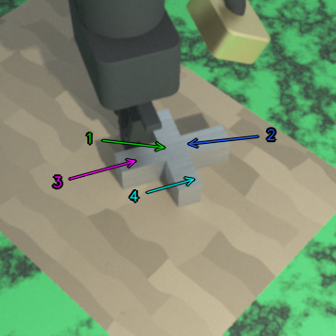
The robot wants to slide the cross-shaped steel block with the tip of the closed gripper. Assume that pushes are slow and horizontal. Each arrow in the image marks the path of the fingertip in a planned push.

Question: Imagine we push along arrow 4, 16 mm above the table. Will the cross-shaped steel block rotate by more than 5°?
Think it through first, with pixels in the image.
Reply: The push goes from [147, 192] to [193, 179].
In the image, it goes mostly right.
The center of mass is at [172, 157].
The push's line passes below the center of mass.
Pushing right, below the center of mass, turns it counterclockwise.
Answer: Yes.
